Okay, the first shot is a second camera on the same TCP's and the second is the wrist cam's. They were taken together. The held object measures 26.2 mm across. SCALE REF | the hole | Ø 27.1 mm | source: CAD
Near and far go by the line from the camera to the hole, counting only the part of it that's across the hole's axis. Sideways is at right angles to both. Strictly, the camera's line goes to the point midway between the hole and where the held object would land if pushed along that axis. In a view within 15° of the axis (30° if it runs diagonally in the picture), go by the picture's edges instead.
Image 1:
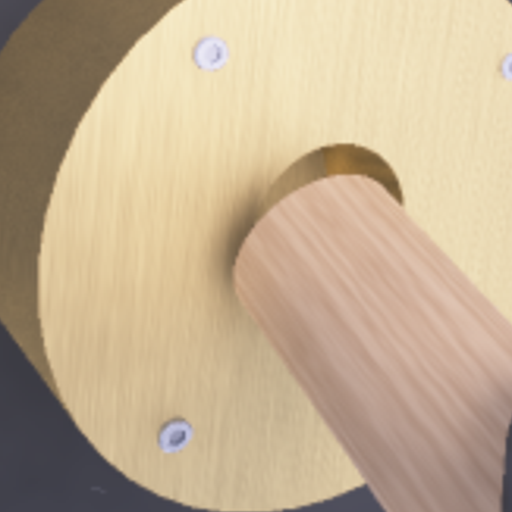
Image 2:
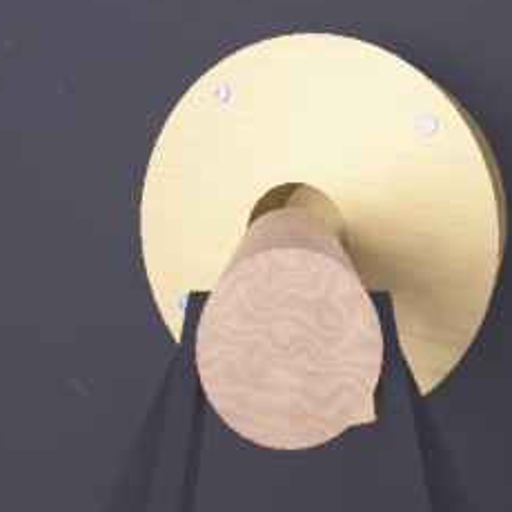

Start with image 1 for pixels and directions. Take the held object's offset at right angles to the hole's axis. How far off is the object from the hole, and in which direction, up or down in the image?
4 mm down
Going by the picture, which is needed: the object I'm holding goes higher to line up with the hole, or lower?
higher
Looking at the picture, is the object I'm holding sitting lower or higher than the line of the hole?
lower
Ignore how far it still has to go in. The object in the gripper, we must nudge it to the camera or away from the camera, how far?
Away from the camera, 4 mm.
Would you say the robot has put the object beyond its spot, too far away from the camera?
No
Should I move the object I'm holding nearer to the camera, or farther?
I should move it farther.
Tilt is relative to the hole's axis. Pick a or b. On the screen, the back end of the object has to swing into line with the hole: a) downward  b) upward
b
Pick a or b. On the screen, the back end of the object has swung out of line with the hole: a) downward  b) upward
a
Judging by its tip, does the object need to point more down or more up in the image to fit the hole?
down
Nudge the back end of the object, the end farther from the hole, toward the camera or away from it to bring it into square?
Toward the camera
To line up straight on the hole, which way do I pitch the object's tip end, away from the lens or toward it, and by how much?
Away from the lens, 13.5°
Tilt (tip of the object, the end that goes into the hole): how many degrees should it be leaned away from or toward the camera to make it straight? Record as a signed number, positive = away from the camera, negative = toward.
13.5°
